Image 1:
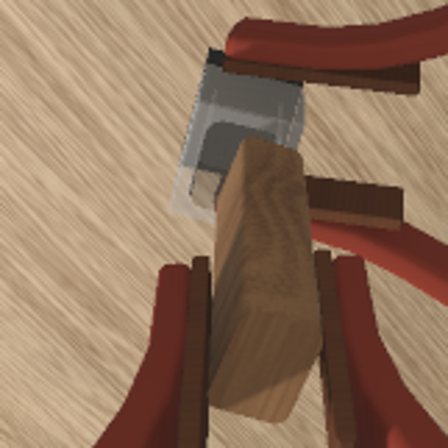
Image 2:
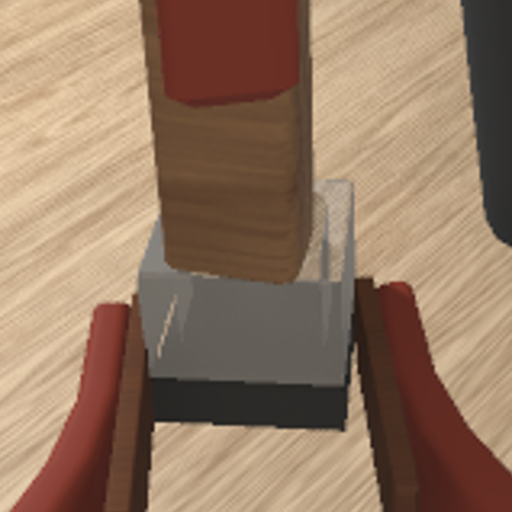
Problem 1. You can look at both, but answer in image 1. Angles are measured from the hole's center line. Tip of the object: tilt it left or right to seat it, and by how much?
Right by 3°
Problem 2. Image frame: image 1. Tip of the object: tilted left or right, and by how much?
Left by 3°
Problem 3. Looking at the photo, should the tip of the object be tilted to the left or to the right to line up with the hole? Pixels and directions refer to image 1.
To the right.
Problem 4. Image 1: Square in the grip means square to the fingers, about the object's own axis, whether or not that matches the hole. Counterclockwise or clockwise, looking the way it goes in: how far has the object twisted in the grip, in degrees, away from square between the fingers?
clockwise, 23 degrees
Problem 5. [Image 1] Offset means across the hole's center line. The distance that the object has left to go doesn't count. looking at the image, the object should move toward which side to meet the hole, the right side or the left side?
the left side
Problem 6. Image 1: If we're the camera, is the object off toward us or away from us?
away from us
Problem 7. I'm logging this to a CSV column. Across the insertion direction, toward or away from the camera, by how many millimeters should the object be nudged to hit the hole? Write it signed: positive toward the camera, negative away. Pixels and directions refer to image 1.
1
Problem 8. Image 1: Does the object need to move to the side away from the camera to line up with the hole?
No
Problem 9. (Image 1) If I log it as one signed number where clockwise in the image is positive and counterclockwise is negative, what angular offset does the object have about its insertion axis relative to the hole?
6°
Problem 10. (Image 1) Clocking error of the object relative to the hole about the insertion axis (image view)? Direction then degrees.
CW 6 deg
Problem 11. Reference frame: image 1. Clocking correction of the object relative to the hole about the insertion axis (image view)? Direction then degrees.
CCW 6 deg
